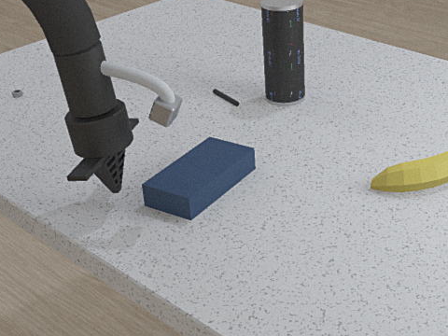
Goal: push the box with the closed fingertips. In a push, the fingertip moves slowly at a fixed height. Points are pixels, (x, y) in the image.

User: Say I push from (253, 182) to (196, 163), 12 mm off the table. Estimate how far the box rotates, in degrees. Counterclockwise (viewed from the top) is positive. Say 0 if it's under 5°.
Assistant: 44
